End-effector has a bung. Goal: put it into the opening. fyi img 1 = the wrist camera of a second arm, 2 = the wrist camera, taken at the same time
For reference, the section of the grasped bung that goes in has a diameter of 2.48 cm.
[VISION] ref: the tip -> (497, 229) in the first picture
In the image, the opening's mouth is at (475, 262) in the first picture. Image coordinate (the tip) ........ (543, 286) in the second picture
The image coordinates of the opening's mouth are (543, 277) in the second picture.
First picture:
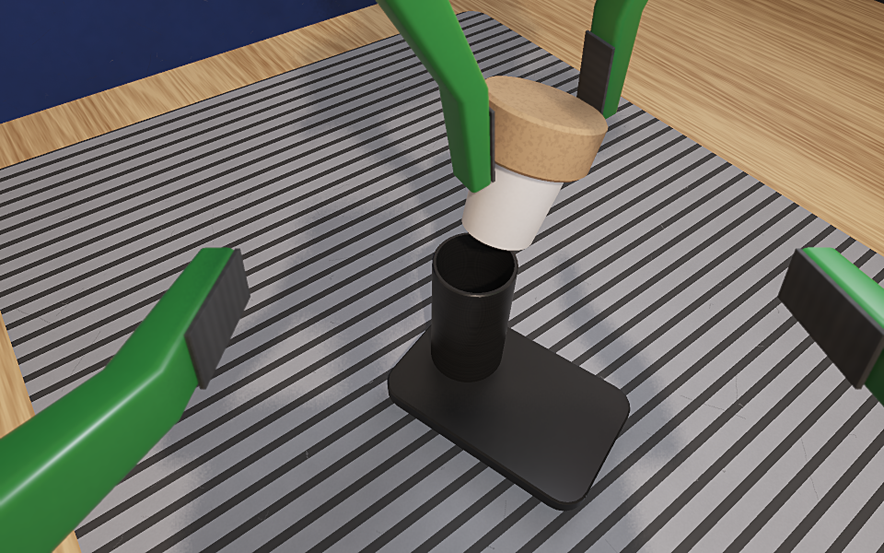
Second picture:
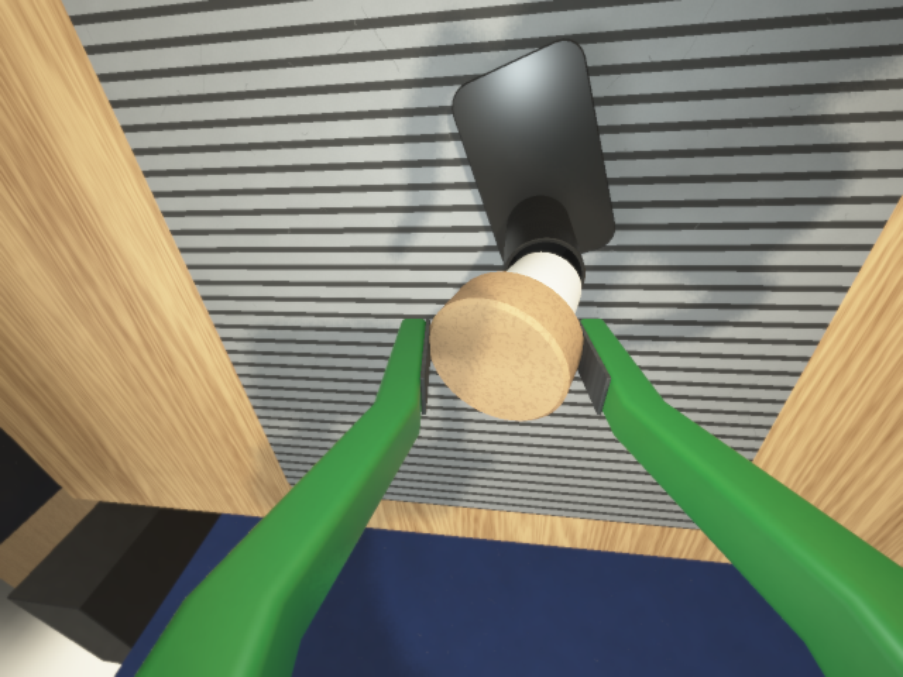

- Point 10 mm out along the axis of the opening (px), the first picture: (477, 240)
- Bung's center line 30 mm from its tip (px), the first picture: (532, 134)
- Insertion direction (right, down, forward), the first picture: [-0.02, 0.65, 0.76]
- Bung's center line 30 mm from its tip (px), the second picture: (506, 344)
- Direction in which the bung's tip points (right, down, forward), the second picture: [0.47, -0.56, 0.69]
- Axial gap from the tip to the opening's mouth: 20 mm
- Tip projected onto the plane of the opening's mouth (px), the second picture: (541, 259)
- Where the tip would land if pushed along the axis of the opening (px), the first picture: (491, 273)
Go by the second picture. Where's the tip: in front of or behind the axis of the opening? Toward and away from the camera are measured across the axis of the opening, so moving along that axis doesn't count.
In front
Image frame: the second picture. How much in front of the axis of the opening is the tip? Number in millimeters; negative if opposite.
7
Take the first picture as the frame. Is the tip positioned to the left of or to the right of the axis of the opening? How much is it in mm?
Right, 6 mm
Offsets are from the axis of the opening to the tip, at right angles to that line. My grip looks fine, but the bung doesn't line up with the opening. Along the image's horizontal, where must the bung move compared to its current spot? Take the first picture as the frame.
To the left of it.
